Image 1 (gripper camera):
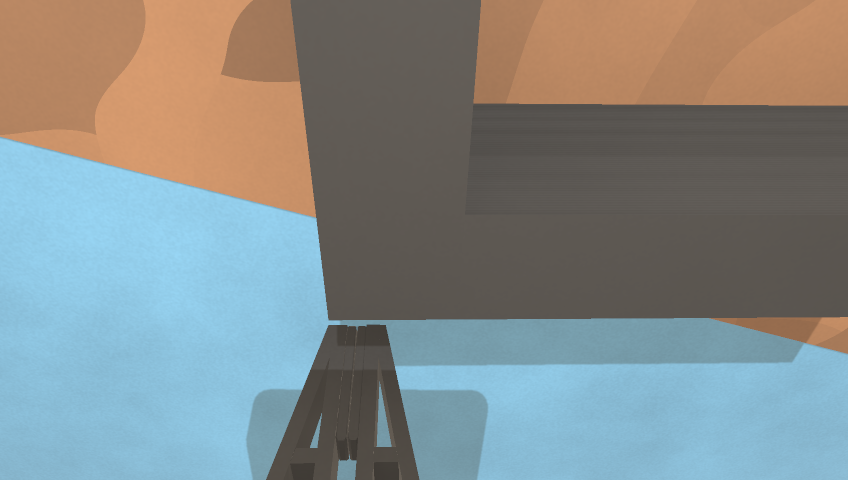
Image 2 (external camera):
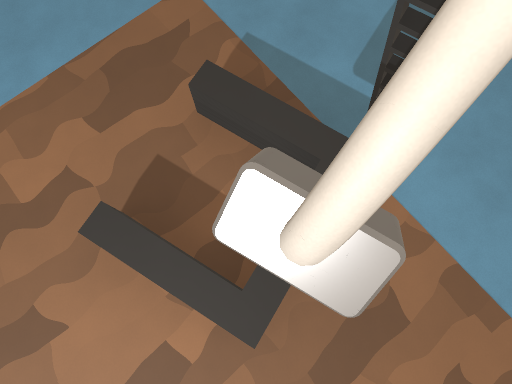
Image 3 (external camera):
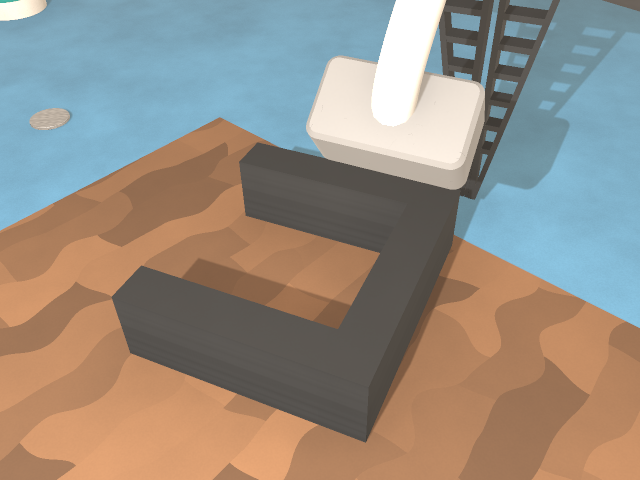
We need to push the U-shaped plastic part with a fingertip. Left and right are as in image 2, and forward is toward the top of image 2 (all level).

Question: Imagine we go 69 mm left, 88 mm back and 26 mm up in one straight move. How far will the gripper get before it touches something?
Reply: About 24 mm
